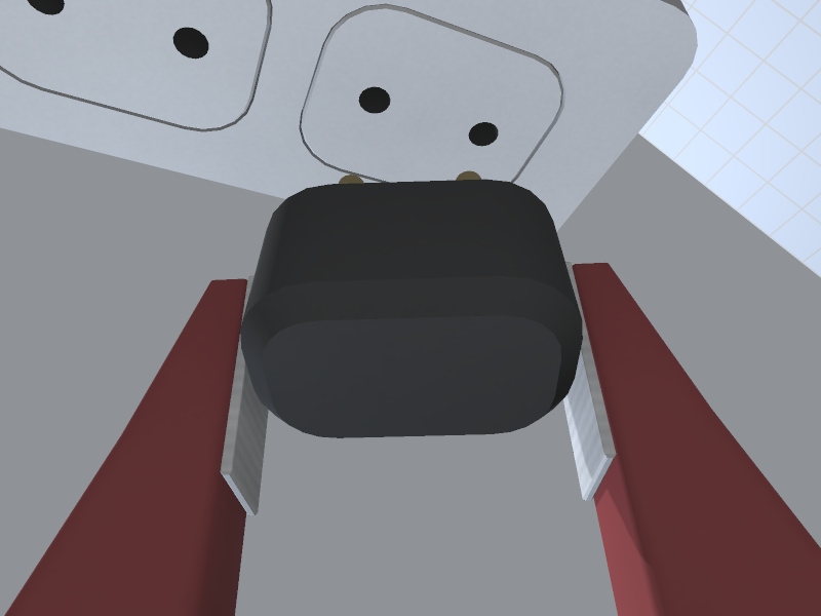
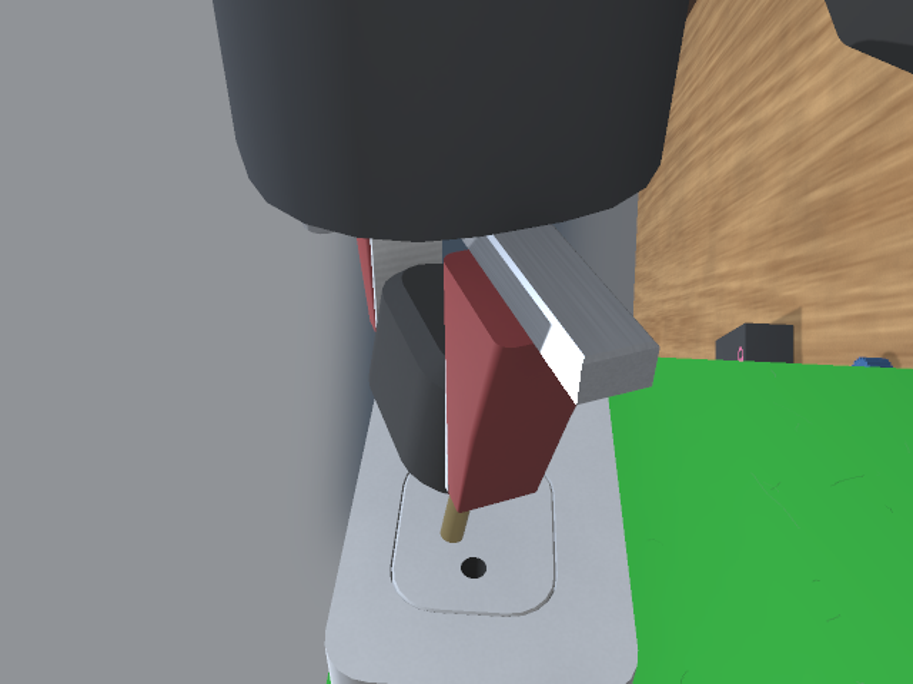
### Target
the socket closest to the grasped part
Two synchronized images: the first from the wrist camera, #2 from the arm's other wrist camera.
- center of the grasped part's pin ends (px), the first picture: (409, 182)
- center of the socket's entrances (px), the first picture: (430, 117)
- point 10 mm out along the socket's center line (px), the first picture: (434, 159)
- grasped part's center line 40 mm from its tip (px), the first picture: (412, 363)
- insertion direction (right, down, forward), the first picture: [-0.03, -0.80, 0.60]
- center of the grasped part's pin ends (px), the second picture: (434, 499)
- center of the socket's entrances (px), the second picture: (476, 527)
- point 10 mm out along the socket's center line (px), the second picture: (477, 494)
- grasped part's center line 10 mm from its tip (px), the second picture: (443, 461)
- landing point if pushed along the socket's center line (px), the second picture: (435, 523)
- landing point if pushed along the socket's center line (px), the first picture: (408, 154)
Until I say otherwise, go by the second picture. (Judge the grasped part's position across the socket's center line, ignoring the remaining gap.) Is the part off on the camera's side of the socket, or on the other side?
the other side
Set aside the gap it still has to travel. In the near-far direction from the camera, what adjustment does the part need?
Move it nearer the camera.
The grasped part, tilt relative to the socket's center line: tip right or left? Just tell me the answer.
left
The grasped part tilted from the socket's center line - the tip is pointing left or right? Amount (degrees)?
left, 10°
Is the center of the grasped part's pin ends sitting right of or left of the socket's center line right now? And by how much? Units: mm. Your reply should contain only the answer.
left, 8.1 mm
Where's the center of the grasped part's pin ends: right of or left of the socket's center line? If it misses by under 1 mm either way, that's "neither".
left
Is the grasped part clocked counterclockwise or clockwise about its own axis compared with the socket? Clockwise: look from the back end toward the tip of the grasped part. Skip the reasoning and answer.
counterclockwise
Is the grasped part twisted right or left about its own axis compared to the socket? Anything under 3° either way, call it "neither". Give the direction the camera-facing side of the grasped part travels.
right
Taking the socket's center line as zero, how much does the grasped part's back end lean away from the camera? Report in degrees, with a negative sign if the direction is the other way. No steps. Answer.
5
